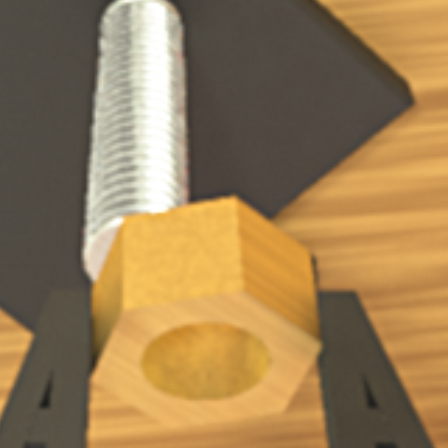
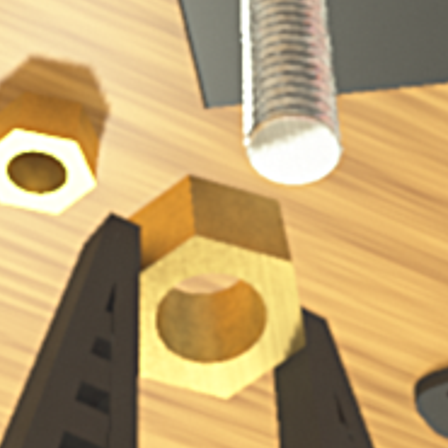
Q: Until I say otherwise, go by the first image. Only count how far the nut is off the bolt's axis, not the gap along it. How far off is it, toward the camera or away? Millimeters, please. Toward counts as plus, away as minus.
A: +9.5 mm
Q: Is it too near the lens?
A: Yes
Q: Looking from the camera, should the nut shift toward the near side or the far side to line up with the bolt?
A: Far side
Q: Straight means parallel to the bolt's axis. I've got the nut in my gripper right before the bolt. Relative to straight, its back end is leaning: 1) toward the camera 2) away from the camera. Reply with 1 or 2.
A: 2
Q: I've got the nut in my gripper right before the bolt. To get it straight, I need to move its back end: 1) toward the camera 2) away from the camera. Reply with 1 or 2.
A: 1
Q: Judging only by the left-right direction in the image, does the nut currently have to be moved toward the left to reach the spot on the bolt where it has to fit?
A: Yes
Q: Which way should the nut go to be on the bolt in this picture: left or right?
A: left
